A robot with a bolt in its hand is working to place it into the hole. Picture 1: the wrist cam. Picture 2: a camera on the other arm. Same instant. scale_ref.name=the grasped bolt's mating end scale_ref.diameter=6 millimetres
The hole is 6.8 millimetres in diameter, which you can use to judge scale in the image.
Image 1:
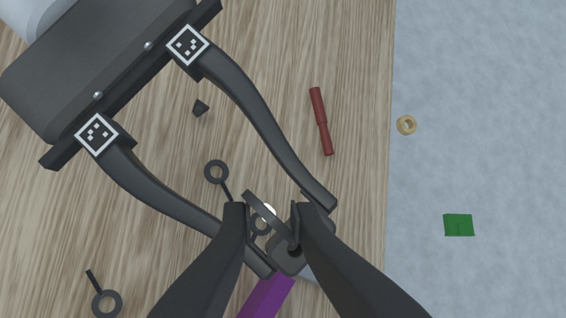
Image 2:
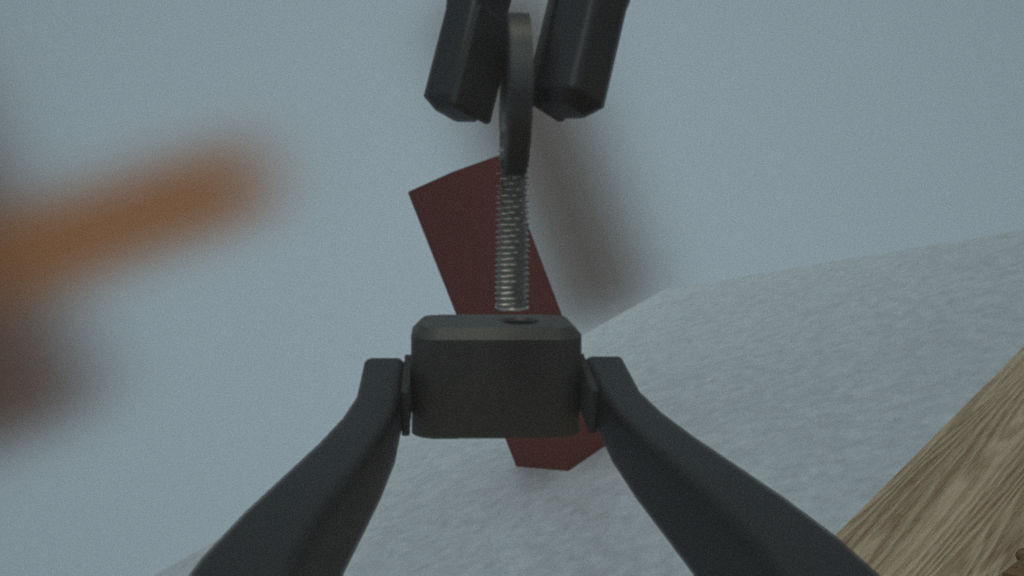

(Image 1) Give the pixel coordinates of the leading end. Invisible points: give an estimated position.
[264, 209]
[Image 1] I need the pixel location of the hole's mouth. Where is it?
[295, 249]
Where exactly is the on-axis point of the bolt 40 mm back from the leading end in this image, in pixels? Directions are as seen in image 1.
[270, 218]
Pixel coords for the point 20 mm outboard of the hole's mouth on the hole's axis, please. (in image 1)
[301, 257]
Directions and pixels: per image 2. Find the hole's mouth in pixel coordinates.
[519, 320]
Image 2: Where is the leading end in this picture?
[511, 308]
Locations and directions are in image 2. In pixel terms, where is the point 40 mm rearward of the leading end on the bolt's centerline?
[515, 68]
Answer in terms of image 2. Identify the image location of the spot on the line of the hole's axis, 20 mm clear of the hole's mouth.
[521, 220]
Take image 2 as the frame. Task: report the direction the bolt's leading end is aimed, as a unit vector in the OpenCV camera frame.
[-0.01, 0.99, 0.14]
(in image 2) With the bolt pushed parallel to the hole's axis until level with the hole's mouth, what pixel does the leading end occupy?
[511, 345]
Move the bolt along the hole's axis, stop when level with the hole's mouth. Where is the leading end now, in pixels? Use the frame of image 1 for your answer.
[264, 208]
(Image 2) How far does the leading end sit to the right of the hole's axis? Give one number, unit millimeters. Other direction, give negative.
-1.5
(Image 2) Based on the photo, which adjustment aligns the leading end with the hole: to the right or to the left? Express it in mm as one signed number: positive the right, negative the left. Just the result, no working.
1.5
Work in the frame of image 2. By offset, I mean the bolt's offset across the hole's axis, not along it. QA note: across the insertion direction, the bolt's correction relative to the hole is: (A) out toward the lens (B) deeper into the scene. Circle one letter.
B
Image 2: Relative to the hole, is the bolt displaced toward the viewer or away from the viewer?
Toward the viewer
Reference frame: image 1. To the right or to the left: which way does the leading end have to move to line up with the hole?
right
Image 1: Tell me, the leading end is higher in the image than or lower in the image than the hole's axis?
higher
